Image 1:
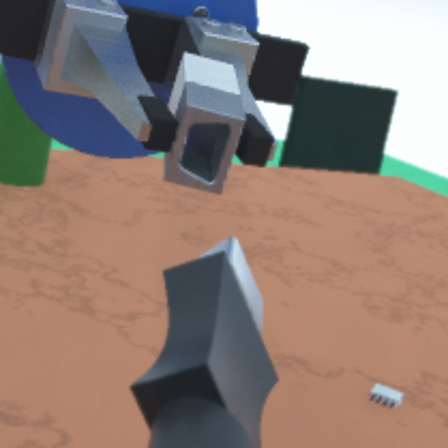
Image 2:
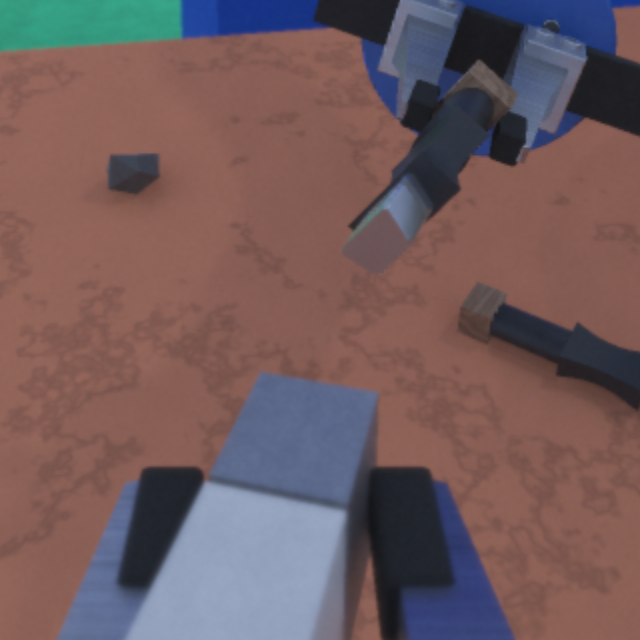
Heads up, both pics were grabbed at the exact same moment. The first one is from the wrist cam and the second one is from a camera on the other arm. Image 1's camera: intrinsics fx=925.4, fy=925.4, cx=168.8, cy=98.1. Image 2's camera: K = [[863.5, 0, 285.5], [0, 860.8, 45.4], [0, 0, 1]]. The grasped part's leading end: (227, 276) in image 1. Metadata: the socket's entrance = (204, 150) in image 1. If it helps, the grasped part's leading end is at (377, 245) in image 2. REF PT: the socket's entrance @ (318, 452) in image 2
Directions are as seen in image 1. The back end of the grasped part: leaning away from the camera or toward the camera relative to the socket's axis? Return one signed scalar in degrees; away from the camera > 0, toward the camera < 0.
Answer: -3
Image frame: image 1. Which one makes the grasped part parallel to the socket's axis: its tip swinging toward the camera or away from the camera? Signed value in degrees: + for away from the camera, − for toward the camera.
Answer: -3
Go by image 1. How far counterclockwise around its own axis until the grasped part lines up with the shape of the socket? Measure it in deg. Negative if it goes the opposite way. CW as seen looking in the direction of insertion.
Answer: -38
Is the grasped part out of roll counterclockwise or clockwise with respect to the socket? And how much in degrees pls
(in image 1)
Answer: 38° counterclockwise
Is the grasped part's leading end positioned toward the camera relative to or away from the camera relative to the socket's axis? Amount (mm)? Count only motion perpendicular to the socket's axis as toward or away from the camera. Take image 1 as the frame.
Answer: 1.8 mm away
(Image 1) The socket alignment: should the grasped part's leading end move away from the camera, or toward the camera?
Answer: Toward
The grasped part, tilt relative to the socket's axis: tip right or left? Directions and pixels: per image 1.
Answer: Right
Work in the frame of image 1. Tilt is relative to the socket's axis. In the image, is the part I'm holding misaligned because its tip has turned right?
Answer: Yes
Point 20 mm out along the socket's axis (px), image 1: (207, 188)
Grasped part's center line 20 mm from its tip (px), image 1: (219, 341)
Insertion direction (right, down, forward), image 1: [0.00, -0.31, 0.95]
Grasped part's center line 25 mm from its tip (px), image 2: (415, 189)
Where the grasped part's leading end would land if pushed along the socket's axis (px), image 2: (298, 455)
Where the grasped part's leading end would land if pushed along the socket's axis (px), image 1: (213, 157)
